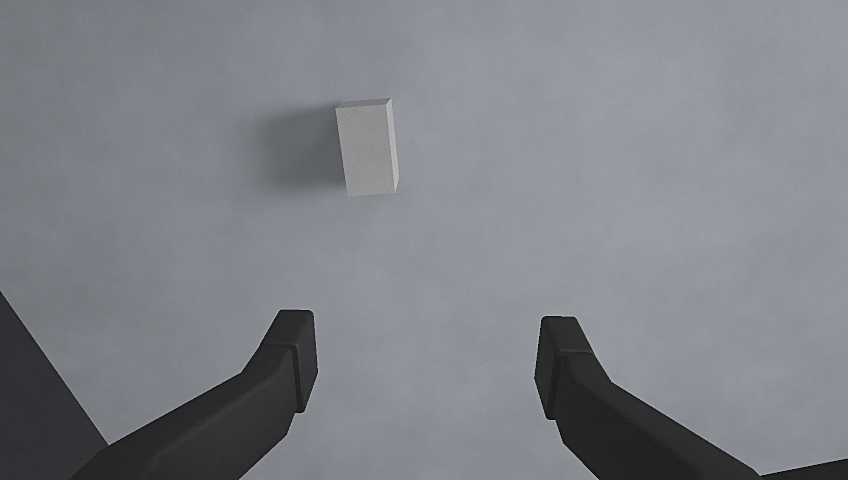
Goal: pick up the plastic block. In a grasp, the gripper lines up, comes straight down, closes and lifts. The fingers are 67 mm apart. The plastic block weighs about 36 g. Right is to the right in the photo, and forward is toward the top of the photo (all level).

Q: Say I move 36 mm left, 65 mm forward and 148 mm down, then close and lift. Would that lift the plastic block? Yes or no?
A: No
